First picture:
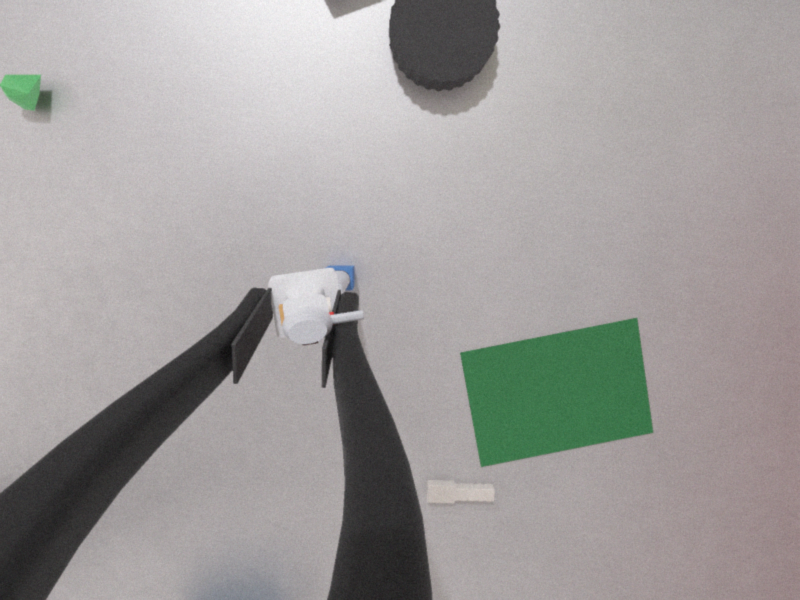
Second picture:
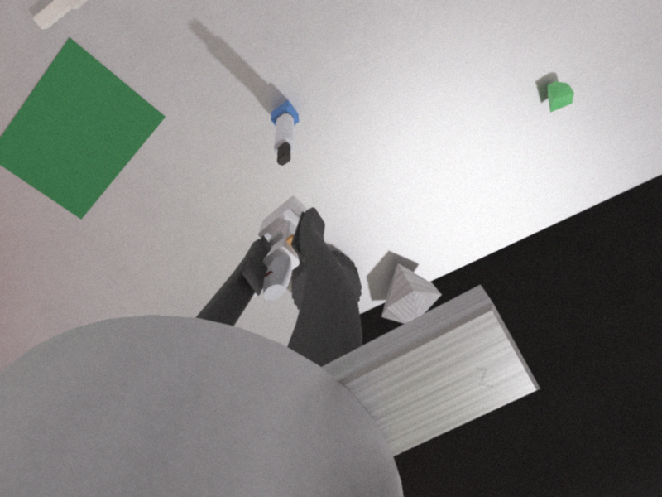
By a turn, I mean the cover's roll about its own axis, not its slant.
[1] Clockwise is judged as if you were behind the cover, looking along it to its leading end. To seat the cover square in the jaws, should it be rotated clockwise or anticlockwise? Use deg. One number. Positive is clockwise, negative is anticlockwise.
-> 10

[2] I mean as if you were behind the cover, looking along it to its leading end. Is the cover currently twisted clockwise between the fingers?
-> No
